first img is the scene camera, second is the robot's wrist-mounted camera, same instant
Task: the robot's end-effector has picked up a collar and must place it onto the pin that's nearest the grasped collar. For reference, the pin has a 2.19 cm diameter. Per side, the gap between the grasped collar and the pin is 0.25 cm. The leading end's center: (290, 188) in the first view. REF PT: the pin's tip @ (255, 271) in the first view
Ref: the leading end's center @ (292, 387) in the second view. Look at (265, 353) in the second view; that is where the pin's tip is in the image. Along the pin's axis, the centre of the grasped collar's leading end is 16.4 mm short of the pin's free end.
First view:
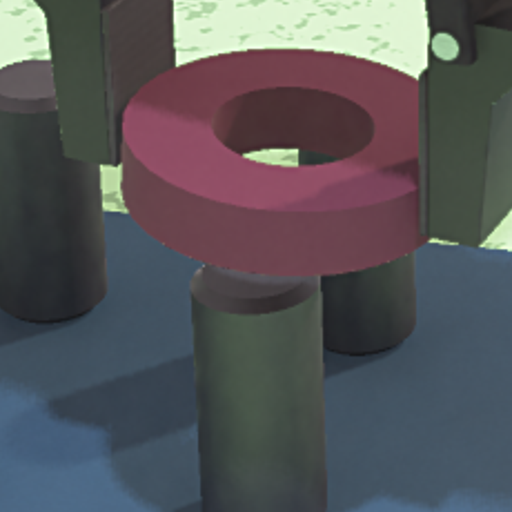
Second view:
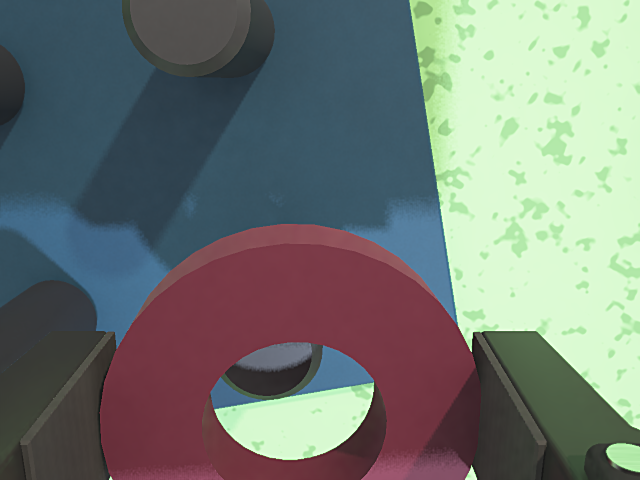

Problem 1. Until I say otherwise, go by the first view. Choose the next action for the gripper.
Swing the collar's rear end 5 degrees left and 2 degrees away from the camera, pivoting on its leading end. Move the collar 6.3 mm left. Then slide it straight on.
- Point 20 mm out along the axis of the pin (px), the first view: (250, 166)
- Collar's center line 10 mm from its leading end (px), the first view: (293, 136)
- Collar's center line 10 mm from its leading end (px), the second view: (294, 420)
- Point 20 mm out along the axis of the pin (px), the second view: (252, 407)
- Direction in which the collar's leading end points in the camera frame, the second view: [-0.07, -0.25, 0.97]
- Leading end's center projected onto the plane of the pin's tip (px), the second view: (298, 346)
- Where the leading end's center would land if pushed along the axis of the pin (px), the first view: (293, 274)
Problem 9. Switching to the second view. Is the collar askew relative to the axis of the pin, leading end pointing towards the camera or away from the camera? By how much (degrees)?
Away, 1 degree
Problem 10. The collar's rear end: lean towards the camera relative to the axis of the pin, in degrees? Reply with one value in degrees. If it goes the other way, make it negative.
+1
